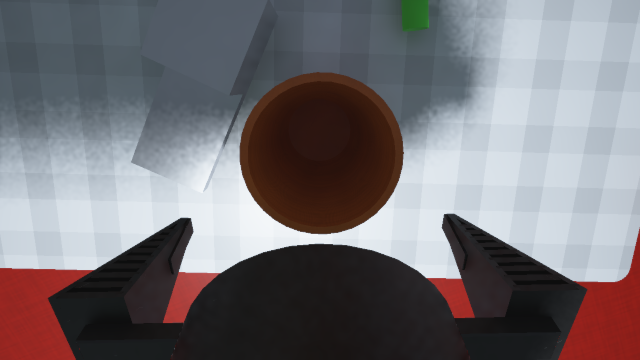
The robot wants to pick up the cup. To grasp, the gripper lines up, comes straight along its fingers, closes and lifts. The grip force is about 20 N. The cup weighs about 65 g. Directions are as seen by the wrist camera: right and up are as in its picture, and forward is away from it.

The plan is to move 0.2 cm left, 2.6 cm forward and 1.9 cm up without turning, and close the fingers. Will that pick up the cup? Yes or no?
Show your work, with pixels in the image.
Open fingertips: (207, 174) and (420, 171)
Their height above the table: 9.9 cm
Way in: clear.
The fingers overlap it by 0.8 cm from their tips.
Width at the pads: 6.6 cm
Once gripped, the pads press on it about 15° from head-on.
Weight: about 65 g
Center of mass: (320, 140)
The pads can hold that.
Answer: Yes
